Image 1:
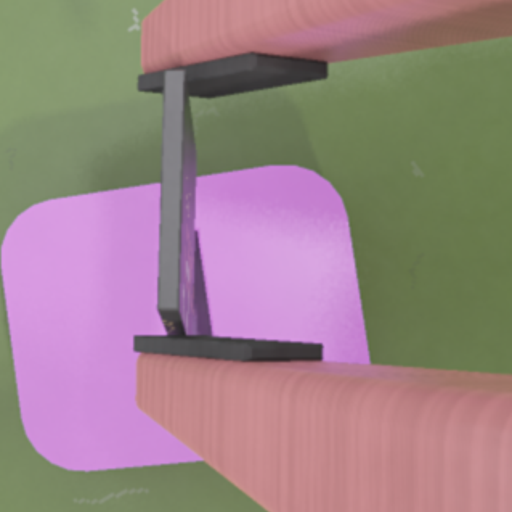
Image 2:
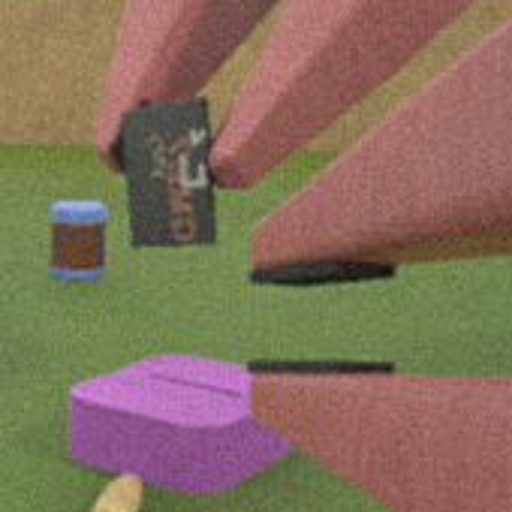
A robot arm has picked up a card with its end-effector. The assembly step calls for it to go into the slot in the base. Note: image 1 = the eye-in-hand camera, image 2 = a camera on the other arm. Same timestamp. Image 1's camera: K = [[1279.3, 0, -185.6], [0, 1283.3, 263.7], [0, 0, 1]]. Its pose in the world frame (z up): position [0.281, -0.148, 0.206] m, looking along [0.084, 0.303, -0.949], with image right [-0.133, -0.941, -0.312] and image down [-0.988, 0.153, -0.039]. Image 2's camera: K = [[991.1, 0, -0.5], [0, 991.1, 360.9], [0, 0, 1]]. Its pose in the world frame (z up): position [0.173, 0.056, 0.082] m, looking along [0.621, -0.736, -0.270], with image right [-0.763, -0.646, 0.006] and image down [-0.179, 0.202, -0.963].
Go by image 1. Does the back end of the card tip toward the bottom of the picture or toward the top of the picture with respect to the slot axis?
up
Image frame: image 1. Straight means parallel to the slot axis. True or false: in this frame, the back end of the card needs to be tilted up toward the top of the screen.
False
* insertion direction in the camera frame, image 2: [-0.01, 0.96, 0.27]
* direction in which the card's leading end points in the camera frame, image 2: [0.10, 0.98, 0.16]
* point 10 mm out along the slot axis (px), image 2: (196, 342)
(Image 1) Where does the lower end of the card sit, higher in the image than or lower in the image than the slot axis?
higher
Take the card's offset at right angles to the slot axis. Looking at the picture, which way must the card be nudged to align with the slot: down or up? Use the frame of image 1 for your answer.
Down
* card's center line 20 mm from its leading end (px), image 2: (166, 158)
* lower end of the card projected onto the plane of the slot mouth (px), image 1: (193, 263)
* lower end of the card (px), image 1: (185, 253)
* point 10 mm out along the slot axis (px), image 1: (196, 317)
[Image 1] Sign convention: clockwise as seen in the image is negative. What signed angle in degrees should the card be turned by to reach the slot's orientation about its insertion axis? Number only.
9.0
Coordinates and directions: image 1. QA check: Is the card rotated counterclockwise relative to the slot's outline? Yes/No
No
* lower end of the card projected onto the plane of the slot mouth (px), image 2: (166, 377)
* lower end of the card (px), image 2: (173, 246)
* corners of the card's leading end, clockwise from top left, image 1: (179, 156), (197, 156), (192, 352), (173, 352)
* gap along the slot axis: 0.0315 m
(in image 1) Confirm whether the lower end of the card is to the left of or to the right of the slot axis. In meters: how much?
0.0006 m left
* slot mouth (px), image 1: (198, 317)
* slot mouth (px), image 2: (193, 383)
